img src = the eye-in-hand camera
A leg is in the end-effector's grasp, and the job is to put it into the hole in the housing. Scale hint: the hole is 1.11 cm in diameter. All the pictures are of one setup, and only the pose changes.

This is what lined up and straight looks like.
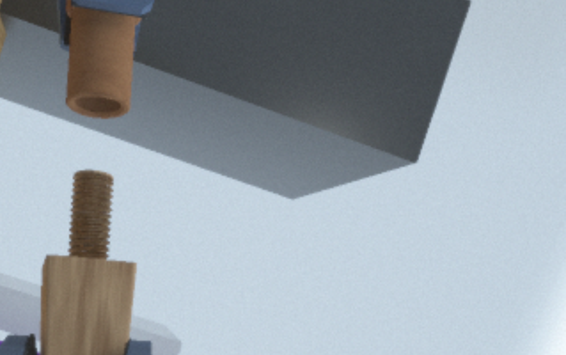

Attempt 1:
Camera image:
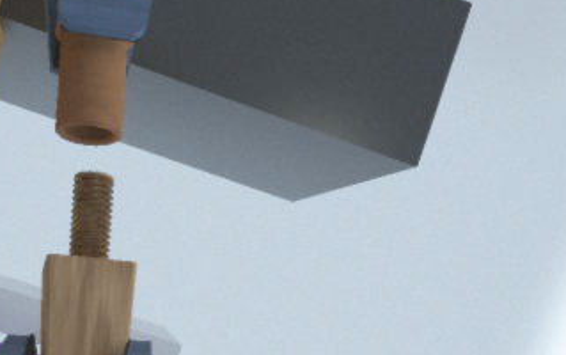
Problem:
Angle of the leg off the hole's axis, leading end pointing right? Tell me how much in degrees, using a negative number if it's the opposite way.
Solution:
0
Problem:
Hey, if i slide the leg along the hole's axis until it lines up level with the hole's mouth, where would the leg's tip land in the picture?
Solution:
(96, 146)

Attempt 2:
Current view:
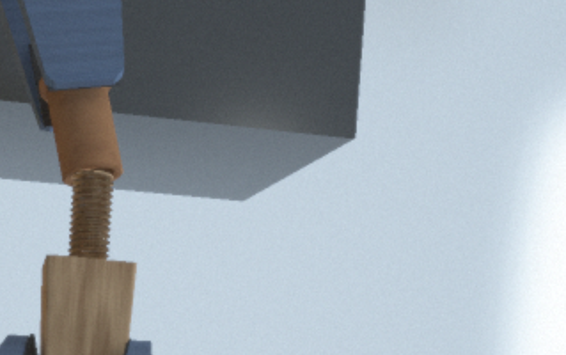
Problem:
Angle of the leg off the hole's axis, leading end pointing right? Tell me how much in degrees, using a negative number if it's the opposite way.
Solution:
14
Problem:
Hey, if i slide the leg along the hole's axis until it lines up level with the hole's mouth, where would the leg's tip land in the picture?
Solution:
(91, 163)

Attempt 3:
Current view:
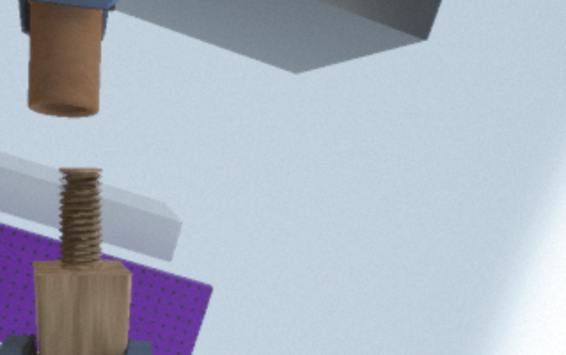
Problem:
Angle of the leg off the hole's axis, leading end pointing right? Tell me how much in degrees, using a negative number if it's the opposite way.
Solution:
-2
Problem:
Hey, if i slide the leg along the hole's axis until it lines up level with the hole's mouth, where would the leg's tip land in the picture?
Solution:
(82, 110)

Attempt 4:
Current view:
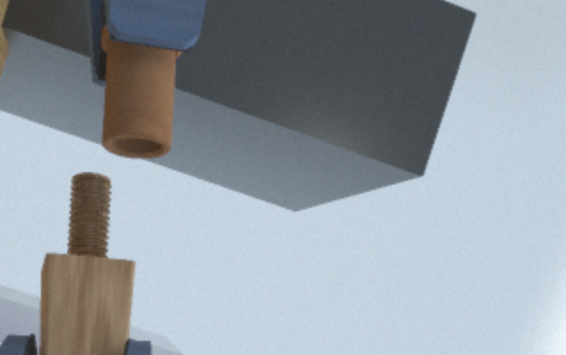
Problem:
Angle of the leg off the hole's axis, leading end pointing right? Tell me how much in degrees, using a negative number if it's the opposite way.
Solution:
0
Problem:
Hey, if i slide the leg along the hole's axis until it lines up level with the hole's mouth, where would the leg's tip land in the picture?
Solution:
(92, 168)

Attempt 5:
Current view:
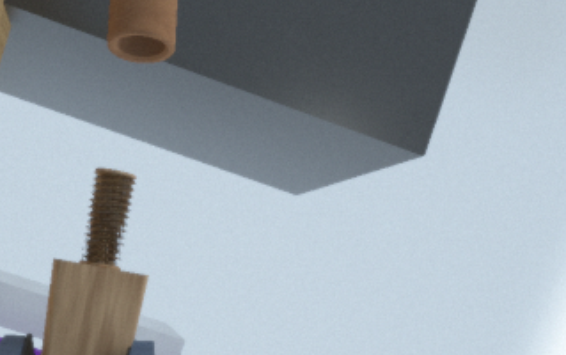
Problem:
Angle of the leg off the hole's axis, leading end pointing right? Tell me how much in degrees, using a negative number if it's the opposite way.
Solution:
7
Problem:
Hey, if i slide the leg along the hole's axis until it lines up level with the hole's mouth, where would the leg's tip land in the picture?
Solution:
(123, 56)

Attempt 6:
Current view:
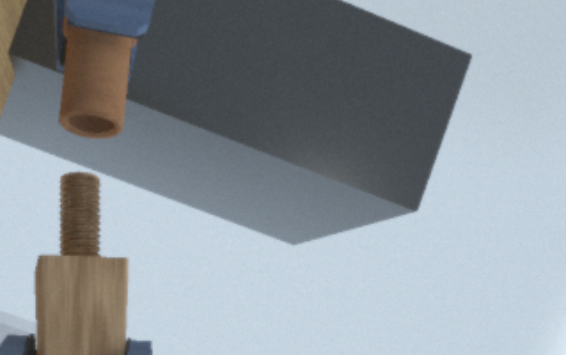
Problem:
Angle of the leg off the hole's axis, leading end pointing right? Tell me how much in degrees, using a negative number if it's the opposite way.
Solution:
-6
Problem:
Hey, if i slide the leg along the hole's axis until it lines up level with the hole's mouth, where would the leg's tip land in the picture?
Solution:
(85, 130)

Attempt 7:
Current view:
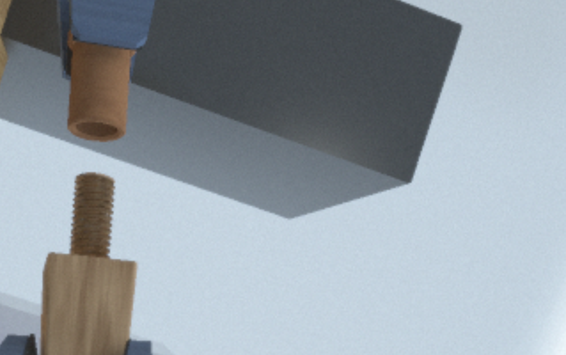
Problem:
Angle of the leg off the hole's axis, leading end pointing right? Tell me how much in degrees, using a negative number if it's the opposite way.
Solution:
0
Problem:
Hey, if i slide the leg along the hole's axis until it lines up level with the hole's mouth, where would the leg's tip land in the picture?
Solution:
(100, 108)
